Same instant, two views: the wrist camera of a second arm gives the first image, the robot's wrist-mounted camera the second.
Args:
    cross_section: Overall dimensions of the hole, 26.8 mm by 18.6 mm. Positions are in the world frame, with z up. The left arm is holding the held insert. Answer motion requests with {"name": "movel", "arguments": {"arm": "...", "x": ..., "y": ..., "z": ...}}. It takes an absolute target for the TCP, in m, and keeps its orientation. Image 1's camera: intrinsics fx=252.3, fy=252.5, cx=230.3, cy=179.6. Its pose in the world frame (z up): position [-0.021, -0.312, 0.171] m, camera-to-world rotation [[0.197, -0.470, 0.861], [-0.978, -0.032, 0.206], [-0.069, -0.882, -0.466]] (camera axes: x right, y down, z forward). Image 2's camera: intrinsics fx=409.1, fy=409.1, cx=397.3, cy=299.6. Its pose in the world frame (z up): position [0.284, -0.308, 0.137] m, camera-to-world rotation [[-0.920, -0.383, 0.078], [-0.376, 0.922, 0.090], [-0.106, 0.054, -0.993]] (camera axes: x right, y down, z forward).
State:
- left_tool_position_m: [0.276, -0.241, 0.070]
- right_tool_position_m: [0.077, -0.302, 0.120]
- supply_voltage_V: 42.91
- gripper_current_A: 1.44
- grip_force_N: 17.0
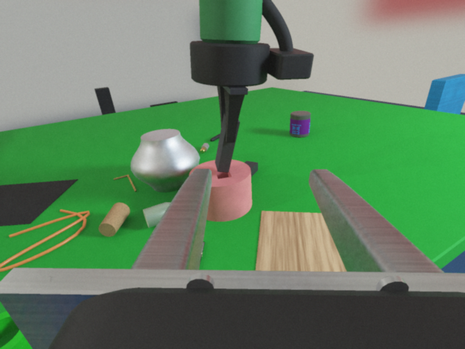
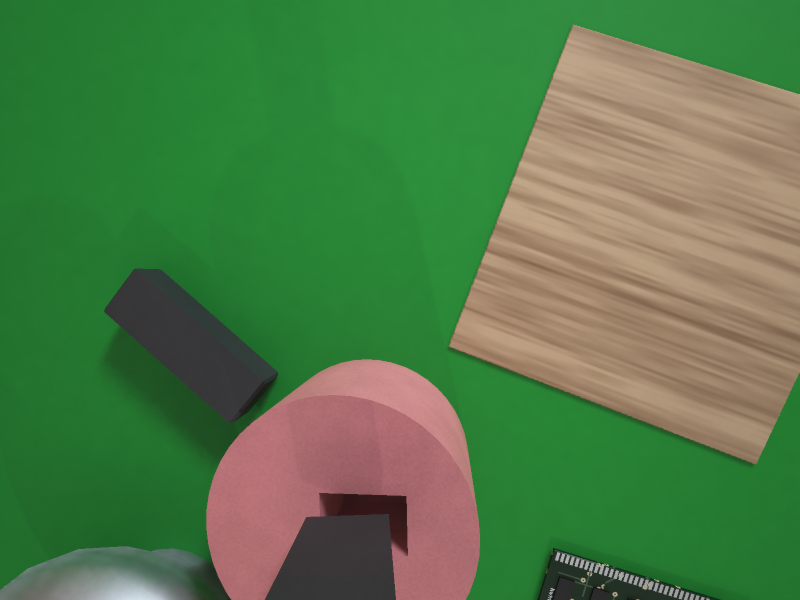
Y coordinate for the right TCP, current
-0.302
